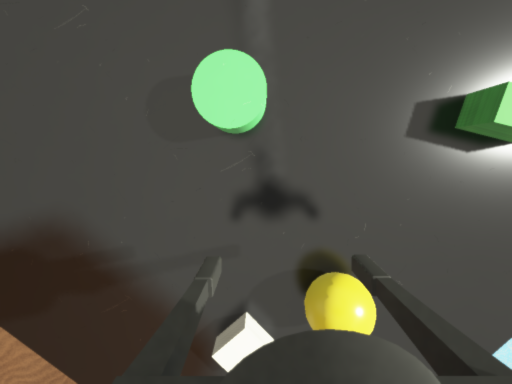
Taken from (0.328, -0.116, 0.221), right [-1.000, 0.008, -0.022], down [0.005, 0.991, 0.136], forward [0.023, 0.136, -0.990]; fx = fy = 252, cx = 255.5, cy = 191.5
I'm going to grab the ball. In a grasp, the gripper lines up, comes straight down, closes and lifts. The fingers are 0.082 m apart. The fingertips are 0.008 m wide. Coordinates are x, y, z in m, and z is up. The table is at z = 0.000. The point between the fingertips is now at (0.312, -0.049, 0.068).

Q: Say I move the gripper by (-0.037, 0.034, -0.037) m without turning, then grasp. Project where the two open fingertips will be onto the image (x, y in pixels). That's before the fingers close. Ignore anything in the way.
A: (276, 285) and (379, 284)

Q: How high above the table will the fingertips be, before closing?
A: 0.031 m

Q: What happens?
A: A finger catches its edge, and pushes it aside.

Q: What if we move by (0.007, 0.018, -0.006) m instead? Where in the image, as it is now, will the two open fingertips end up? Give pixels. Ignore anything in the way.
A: (213, 286) and (336, 285)

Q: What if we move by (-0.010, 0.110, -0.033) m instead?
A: (243, 374) and (343, 374)

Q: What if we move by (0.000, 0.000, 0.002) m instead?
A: (221, 265) and (352, 264)

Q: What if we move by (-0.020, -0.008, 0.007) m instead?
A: (251, 256) and (389, 254)

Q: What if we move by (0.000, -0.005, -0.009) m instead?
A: (223, 252) and (346, 250)

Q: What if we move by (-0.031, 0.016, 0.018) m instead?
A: (270, 303) and (415, 302)
